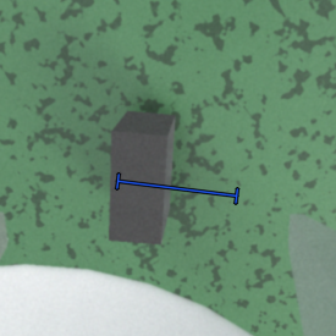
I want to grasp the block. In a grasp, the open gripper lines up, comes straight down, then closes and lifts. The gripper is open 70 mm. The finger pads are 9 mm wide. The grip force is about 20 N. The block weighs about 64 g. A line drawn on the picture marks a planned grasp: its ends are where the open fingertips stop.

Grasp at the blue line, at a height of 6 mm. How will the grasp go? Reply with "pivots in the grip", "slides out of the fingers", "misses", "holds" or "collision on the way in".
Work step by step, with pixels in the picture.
Open fingertips: (117, 181) and (236, 195)
Way in: clear.
The fingers overlap it by 38 mm from their tips.
Width at the pads: 28 mm
Once gripped, the pads press on it head-on.
Weight: about 64 g
Center of mass: (143, 175), 12 mm horizontally from the middle of where it's gripped
The pads can hold that.
Answer: holds
